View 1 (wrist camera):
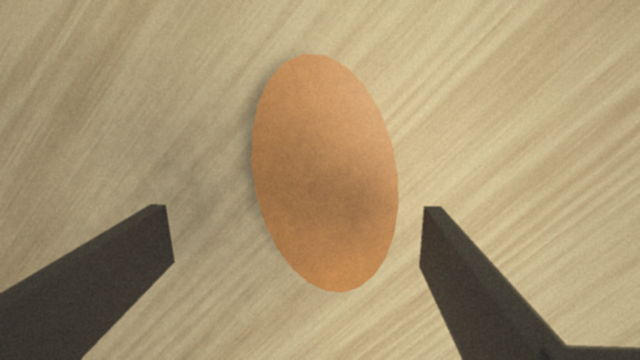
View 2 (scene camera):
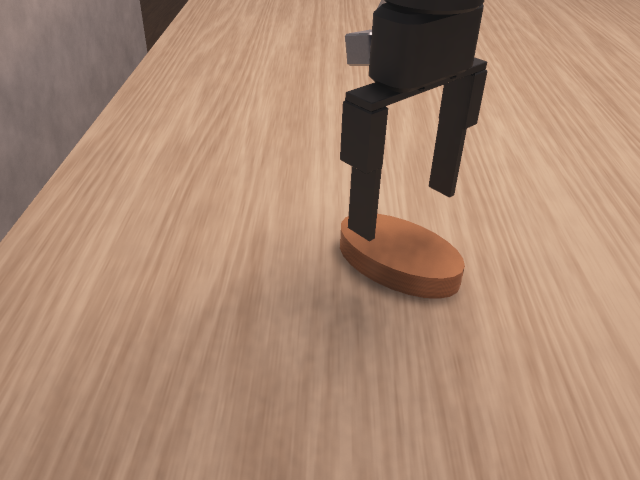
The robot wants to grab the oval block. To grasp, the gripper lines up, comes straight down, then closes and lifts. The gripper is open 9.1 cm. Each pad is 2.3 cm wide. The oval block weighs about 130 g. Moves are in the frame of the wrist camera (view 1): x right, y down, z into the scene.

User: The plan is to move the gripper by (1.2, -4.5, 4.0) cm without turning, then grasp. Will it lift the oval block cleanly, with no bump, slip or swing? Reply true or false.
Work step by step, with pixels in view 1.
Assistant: Open fingertips: (233, 129) and (418, 127)
Their height above the table: 1.1 cm
Way in: clear.
The fingers overlap it by 1.1 cm from their tips.
Width at the pads: 6.6 cm
Once gripped, the pads press on it about 10° from head-on.
Weight: about 130 g
Center of mass: (326, 179), 2.6 cm horizontally from the middle of where it's gripped
The pads can hold that.
Answer: true

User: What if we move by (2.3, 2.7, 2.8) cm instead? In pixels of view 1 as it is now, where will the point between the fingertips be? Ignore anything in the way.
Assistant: (349, 281)

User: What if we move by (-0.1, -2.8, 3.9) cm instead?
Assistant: (298, 161)

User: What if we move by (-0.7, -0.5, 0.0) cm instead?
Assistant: (275, 221)

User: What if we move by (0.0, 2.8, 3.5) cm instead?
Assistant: (299, 280)

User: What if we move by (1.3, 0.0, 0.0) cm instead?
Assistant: (329, 233)

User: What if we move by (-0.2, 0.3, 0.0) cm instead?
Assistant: (288, 241)

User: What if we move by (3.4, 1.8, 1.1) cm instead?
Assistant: (379, 273)

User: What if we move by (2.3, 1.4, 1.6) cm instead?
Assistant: (352, 259)
